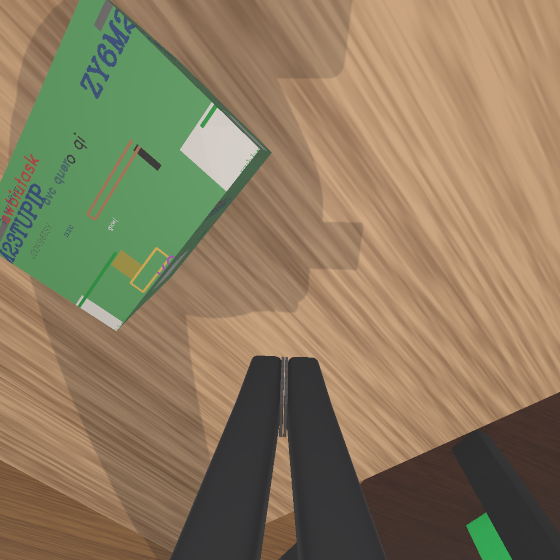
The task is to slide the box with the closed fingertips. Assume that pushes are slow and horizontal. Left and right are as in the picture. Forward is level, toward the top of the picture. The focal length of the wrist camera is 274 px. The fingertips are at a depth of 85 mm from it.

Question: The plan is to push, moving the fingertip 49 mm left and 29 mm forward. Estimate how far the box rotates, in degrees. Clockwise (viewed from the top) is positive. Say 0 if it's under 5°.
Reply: 27

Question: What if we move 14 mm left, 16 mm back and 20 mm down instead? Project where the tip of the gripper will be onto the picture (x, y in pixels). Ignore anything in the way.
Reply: (249, 366)

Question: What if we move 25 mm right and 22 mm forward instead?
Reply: (377, 312)

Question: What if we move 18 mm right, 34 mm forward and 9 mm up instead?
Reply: (361, 285)

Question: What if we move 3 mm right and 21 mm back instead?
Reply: (293, 419)

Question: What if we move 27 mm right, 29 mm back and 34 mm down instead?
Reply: (342, 369)

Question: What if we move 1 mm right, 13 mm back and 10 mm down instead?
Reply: (287, 380)

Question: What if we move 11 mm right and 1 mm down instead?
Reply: (320, 370)

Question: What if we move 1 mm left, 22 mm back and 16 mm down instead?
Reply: (283, 385)
